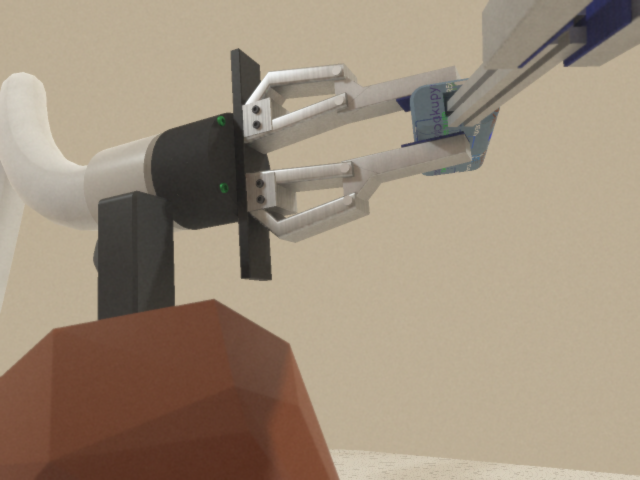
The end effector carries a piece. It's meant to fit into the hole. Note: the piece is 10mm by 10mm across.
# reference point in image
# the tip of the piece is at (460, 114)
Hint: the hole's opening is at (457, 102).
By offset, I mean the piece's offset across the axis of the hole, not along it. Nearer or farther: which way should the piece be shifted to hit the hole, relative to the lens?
Farther

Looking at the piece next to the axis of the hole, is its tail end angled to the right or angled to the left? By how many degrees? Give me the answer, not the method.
right, 12 deg

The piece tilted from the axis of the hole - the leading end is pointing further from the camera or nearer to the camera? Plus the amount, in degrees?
further, 9 deg

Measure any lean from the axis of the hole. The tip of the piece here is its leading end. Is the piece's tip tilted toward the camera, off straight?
No.

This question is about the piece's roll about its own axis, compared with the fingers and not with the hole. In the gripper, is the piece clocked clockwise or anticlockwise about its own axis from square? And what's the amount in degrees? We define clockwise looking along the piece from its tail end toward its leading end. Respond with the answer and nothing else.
0 deg

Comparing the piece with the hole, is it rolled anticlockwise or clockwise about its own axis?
clockwise

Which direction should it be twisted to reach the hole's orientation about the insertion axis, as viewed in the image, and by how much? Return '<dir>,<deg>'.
counterclockwise,4
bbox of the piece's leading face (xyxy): [447, 101, 473, 127]
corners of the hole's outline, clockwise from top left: (442, 92), (469, 88), (472, 112), (445, 116)
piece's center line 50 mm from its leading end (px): (502, 76)
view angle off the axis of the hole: 23 deg
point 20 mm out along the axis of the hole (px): (459, 80)
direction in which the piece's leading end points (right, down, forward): [0.02, -0.01, 1.00]
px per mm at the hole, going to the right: 2.5
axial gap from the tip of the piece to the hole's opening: 4.1 mm
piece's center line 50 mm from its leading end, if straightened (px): (468, 50)
